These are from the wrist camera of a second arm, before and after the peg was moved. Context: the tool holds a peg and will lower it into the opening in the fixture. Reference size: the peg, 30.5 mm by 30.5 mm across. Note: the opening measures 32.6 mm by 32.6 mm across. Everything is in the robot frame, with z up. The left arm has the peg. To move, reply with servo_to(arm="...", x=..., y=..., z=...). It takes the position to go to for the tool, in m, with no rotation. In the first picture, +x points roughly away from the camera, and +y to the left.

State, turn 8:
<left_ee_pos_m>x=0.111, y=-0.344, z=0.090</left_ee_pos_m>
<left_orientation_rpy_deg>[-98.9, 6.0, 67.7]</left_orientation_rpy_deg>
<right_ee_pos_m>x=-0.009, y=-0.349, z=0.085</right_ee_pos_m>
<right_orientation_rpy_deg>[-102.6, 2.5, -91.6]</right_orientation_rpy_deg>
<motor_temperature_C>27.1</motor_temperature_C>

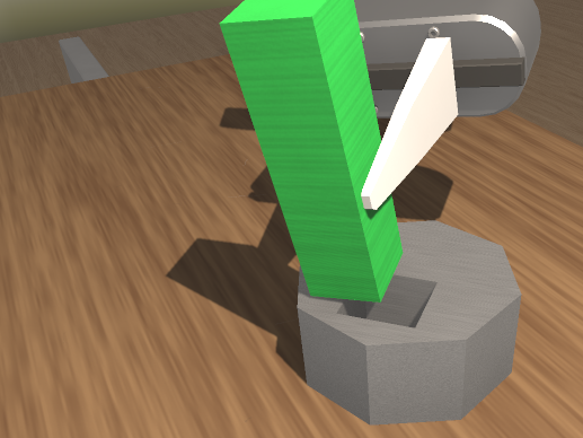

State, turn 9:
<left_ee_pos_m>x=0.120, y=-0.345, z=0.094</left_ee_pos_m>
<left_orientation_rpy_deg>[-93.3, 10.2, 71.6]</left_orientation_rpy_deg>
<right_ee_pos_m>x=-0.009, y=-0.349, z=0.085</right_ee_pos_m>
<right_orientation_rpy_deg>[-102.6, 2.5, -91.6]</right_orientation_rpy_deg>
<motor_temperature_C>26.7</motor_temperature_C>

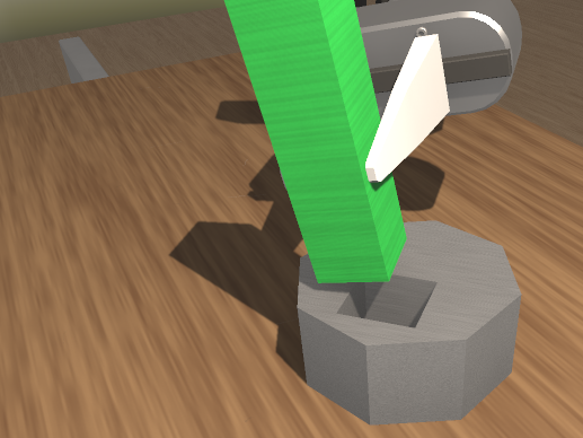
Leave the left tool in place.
servo_to(arm="left", x=0.120, y=-0.345, z=0.094)
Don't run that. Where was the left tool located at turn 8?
x=0.111, y=-0.344, z=0.090
